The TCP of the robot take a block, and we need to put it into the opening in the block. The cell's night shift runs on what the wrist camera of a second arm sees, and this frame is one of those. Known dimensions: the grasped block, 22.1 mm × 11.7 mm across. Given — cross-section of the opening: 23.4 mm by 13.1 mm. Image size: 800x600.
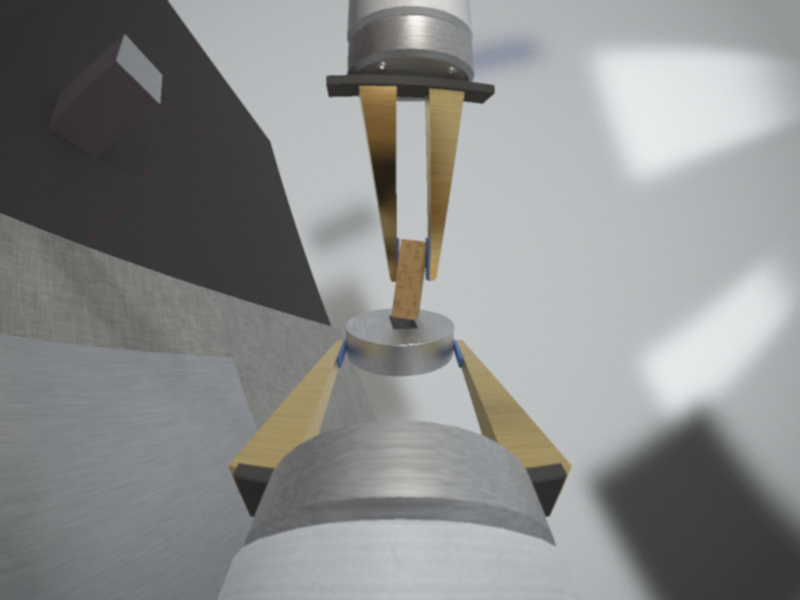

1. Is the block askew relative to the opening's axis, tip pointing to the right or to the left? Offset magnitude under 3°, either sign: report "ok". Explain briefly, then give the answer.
Tip at [405, 316]
30 mm back along its center line: [413, 259]
If it were straight, that would be at [405, 260]
The difference has a component of 7.5 px to the right
At about 1.93 px/mm, that's 7.5 / 1.93 = 3.9 mm
Its tail end leans asin(3.9 / 30) = 7° that way, so its tip points to the left
=> left
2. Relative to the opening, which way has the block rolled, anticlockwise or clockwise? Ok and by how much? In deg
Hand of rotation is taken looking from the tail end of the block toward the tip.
clockwise, 17°
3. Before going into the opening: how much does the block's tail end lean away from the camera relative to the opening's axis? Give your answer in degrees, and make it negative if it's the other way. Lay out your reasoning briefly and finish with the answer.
If it were straight, the block would be seen about 72° from end-on
It's seen about 83° from end-on
Its tail end leans 83 - 72 = 11° further from the camera, so its tip points nearer to the camera
=> 11
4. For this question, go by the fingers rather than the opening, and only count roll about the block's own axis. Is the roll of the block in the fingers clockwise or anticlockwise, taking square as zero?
clockwise
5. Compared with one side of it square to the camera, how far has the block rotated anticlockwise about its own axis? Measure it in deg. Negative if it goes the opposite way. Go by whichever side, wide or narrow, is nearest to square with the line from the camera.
-8
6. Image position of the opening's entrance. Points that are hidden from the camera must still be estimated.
[402, 321]
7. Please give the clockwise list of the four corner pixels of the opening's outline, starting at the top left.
[388, 315], [411, 314], [418, 328], [393, 329]
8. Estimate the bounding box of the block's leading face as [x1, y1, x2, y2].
[391, 312, 418, 320]
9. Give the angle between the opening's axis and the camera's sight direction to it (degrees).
71°
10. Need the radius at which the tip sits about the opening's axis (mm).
2.7 mm
